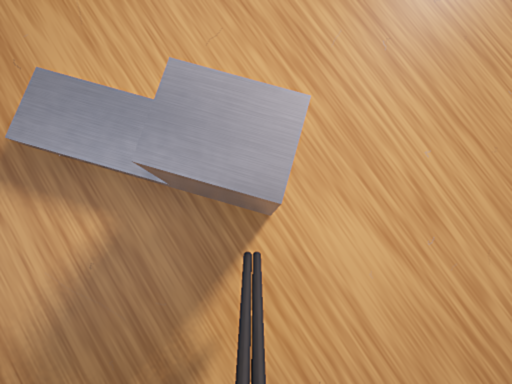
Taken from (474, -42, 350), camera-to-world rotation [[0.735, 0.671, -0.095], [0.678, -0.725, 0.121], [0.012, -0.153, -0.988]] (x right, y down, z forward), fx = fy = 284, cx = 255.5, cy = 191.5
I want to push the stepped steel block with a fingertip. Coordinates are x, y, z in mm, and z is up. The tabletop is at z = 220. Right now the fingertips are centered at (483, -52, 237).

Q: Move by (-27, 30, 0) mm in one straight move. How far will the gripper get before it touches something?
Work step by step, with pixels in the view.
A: Path of the gripper's tip: (252, 272) to (253, 170)
Height above the table: 17 mm to 17 mm
After 18 mm, a finger hits the stepped steel block at (258, 205).
Answer: About 18 mm

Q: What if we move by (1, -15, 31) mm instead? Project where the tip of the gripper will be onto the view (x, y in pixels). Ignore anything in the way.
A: (216, 330)

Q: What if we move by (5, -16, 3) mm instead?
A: (230, 316)

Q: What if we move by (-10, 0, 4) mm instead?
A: (231, 254)

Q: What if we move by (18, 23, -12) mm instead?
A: (319, 257)

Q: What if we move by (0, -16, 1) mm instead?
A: (222, 306)
